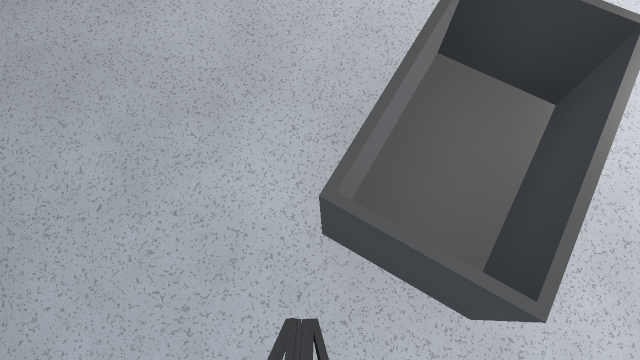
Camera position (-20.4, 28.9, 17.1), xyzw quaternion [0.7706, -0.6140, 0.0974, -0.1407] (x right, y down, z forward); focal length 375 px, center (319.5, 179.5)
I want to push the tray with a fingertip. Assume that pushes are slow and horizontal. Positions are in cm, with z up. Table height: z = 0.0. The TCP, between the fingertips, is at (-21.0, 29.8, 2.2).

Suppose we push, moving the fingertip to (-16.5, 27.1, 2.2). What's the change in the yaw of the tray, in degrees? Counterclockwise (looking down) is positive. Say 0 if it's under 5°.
0

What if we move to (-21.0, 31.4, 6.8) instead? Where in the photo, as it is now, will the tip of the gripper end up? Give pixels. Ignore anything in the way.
(231, 312)

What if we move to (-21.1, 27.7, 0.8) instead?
(354, 339)

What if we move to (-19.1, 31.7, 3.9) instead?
(260, 255)
